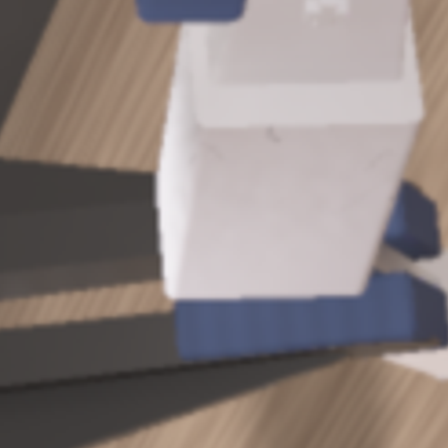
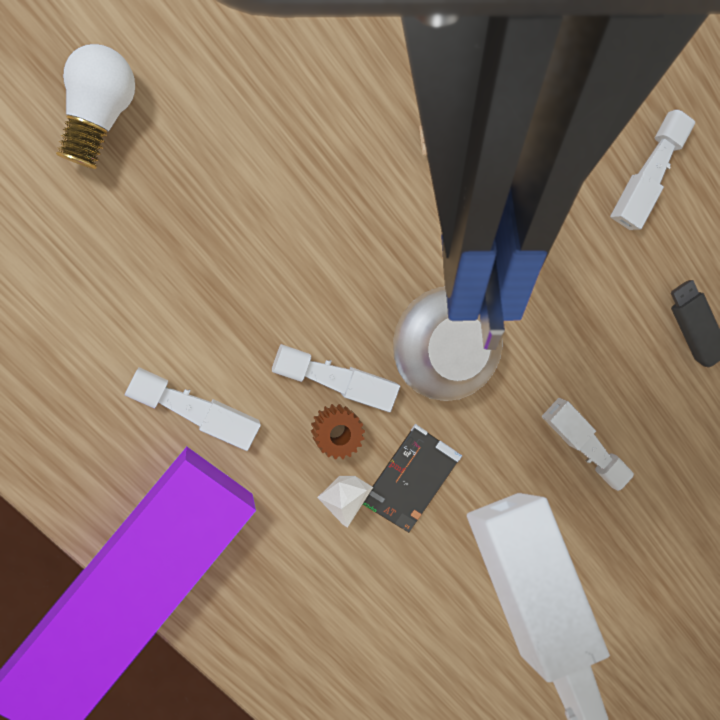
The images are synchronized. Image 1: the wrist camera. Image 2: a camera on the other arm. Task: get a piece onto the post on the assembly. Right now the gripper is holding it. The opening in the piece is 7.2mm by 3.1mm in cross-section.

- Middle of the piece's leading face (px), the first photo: [259, 235]
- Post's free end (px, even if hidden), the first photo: [327, 252]
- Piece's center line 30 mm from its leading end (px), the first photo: [313, 13]
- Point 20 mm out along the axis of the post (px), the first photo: [283, 229]
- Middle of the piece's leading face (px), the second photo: [503, 505]
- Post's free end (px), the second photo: [494, 342]
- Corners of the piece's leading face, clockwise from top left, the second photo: [465, 513], [519, 492], [547, 496], [485, 521]
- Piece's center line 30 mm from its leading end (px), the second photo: [574, 686]
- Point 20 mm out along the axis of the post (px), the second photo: [506, 444]
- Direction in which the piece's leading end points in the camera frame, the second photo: [-0.35, -0.93, 0.11]
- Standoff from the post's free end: 31 mm
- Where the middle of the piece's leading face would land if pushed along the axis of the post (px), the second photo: [485, 342]
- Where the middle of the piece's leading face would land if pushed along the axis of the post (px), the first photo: [330, 270]

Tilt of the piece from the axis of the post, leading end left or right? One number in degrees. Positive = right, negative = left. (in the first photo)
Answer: -17

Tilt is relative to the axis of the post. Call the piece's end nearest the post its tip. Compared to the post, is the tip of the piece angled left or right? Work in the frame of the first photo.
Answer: Left.

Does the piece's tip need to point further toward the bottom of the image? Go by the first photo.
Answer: No

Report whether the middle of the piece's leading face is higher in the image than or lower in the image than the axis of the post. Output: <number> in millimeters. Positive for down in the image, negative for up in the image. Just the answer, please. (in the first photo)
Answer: +2

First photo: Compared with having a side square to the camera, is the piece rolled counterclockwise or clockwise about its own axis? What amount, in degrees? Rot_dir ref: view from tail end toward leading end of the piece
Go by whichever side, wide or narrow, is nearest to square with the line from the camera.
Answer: Counterclockwise, 17 degrees

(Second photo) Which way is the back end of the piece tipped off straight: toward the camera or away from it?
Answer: The back end is tipped away from the camera.

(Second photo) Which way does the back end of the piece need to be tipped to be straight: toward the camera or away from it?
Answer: The back end needs to be tipped toward the camera.
